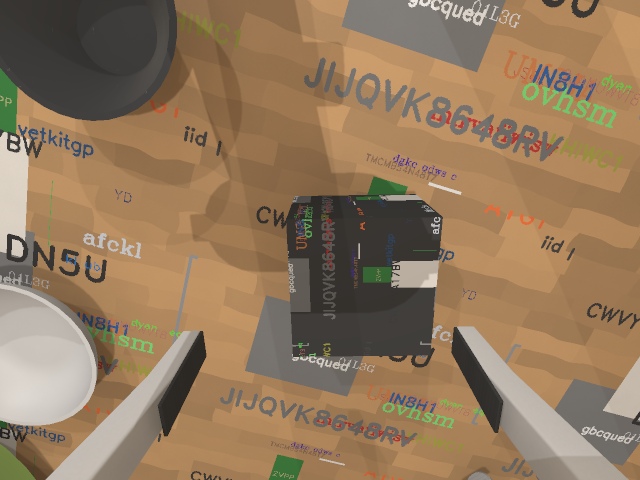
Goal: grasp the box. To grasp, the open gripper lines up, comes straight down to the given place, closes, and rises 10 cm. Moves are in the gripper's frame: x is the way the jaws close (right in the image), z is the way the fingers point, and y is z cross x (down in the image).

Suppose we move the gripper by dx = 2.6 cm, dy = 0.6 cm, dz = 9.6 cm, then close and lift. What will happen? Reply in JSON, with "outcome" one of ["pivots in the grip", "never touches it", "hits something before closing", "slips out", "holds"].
{"outcome": "hits something before closing"}
